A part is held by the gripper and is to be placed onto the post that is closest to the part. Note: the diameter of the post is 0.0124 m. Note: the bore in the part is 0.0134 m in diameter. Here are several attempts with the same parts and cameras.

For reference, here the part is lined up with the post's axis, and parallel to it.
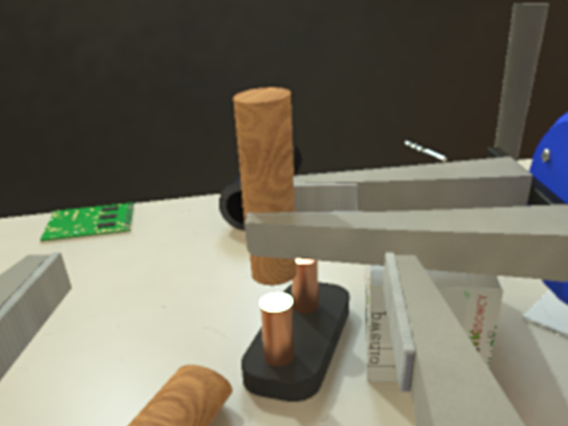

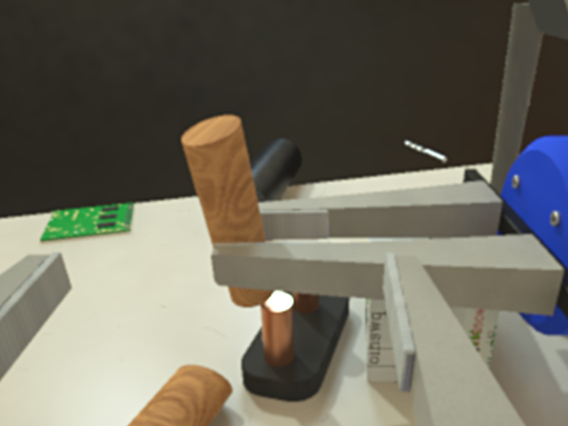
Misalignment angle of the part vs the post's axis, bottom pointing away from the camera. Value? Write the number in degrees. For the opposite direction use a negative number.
5
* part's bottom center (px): [253, 293]
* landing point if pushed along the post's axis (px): [253, 302]
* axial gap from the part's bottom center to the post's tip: 4 mm
